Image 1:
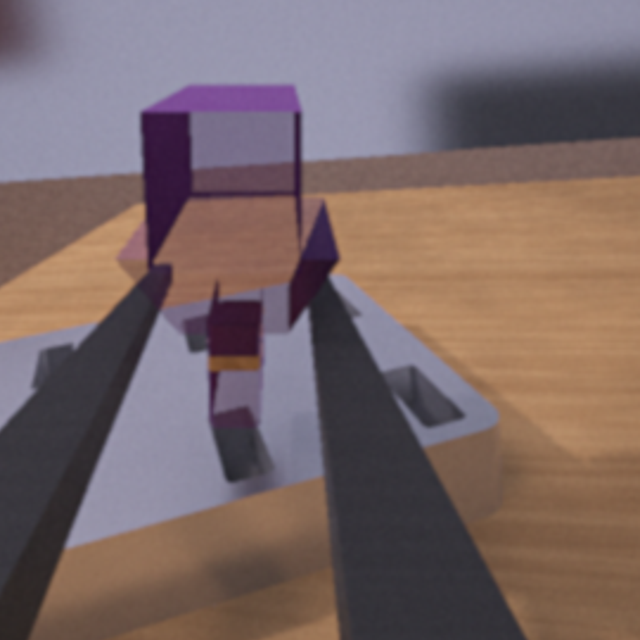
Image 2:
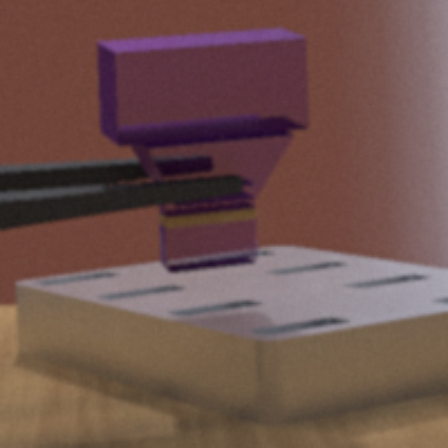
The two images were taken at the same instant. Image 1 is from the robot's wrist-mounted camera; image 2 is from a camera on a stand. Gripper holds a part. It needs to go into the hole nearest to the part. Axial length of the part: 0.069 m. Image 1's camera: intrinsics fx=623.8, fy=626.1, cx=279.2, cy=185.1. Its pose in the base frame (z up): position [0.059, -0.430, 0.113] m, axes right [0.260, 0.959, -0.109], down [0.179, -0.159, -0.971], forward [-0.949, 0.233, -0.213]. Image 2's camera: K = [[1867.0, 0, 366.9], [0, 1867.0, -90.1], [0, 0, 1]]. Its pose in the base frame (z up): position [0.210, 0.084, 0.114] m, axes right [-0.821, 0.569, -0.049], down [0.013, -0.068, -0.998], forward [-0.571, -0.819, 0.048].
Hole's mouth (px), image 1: (238, 440)
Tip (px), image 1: (238, 393)
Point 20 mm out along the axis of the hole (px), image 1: (228, 364)
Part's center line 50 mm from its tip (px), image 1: (235, 182)
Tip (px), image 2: (209, 264)
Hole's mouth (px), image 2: (215, 308)
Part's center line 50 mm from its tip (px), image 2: (203, 101)
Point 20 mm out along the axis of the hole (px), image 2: (212, 241)
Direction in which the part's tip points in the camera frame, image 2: [0.03, 1.00, 0.06]
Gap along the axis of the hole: 13 mm
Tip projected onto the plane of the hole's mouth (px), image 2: (211, 309)
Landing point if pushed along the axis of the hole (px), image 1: (245, 444)

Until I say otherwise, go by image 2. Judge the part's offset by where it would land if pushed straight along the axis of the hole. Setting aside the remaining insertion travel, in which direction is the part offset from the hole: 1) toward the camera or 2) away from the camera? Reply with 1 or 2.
1

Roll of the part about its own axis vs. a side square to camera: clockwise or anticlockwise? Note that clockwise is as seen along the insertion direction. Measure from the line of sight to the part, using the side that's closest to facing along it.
Anticlockwise

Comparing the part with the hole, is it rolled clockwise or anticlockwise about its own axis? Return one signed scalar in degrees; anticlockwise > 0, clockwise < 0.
-15

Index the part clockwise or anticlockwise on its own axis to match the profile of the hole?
Anticlockwise

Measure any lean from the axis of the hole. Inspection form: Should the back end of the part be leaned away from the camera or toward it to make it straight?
The back end should be leaned 6° away from the camera.

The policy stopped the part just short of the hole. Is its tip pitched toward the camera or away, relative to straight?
Its tip is pitched away from the camera.

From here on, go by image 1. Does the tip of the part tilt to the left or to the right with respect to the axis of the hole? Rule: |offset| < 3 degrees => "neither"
Left

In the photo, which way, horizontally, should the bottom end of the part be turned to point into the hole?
Right
